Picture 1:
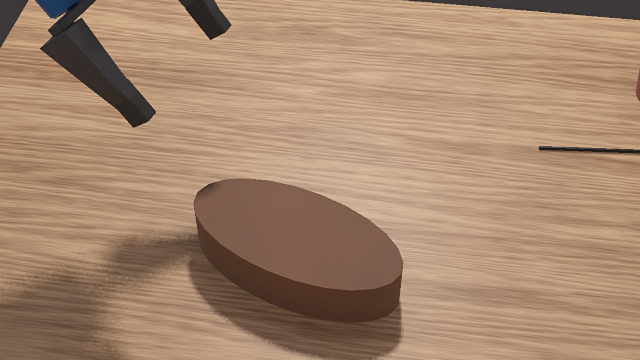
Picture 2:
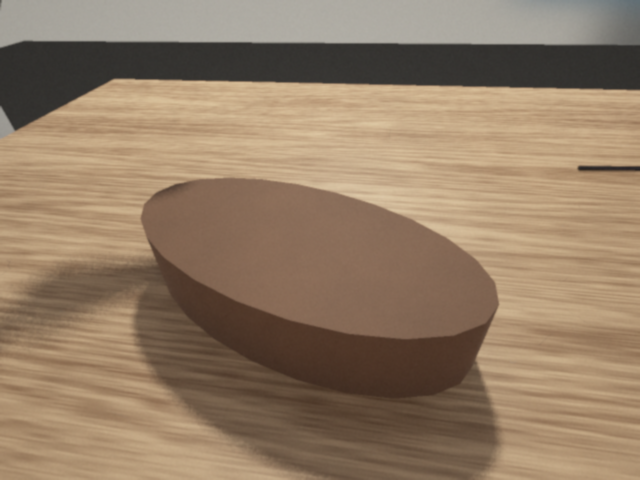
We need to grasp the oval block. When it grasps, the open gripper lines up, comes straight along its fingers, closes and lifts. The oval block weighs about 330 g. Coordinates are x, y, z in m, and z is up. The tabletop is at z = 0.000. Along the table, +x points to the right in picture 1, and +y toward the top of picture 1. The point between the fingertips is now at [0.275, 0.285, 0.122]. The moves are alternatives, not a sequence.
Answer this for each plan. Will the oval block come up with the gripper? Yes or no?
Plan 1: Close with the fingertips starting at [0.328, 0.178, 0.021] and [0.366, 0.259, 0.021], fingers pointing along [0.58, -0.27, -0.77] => Yes
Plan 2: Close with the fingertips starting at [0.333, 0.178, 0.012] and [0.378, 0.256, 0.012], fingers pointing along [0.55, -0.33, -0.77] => Yes
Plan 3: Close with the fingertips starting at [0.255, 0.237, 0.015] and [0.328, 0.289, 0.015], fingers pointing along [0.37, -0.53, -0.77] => No
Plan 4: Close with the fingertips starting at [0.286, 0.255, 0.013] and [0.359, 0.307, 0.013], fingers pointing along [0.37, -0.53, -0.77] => No
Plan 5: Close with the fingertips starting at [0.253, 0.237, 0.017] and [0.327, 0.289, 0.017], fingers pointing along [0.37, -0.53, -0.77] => No
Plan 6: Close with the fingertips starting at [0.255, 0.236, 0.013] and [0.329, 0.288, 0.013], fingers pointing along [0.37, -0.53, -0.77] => No
